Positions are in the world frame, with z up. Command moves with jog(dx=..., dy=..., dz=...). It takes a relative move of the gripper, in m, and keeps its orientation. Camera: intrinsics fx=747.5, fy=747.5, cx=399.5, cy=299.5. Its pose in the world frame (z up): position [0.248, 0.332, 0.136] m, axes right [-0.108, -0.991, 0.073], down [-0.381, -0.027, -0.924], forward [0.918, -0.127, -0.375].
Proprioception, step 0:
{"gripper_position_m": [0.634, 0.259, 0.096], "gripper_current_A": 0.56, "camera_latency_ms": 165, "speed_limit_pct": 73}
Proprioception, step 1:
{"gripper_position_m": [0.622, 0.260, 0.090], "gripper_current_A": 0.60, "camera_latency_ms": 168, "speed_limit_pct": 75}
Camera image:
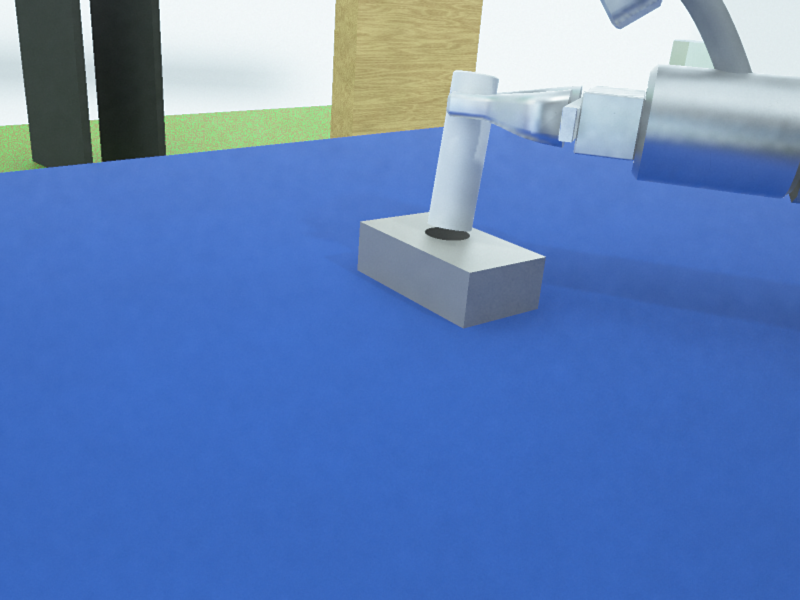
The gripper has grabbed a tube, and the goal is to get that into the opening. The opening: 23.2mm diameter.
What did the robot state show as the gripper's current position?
[0.622, 0.260, 0.090]
